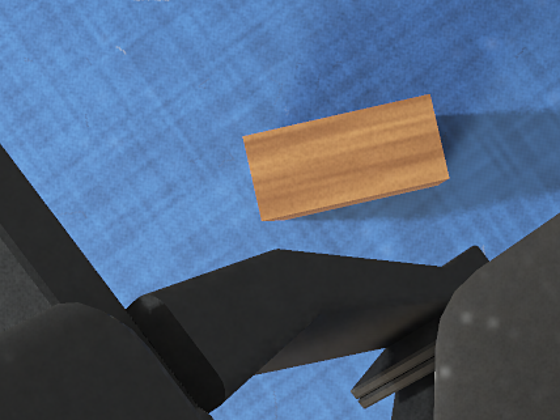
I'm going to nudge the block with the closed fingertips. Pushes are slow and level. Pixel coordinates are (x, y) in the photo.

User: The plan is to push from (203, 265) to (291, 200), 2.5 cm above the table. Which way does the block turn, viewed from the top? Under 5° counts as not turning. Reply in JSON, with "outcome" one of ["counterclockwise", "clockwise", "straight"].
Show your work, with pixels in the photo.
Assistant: In the photo, it goes mostly right.
The center of mass is at (349, 163).
The push's line passes through the center of mass.
Pushing right, through the center of mass, slides it with almost no turn.
Answer: {"outcome": "straight"}
